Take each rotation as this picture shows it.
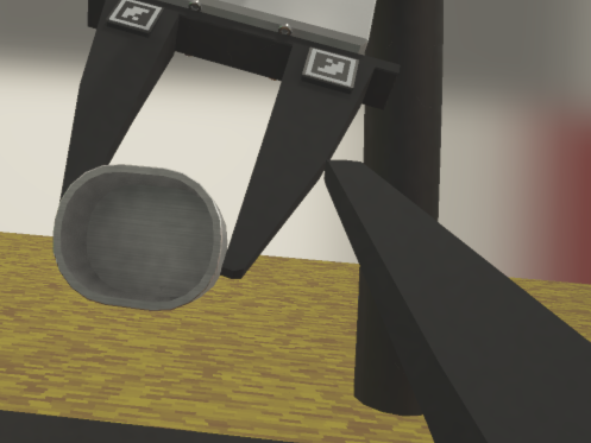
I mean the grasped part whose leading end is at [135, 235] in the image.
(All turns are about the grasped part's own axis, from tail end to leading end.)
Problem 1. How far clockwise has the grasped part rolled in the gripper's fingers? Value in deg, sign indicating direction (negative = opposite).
-13
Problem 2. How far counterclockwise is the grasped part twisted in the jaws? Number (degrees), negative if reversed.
13
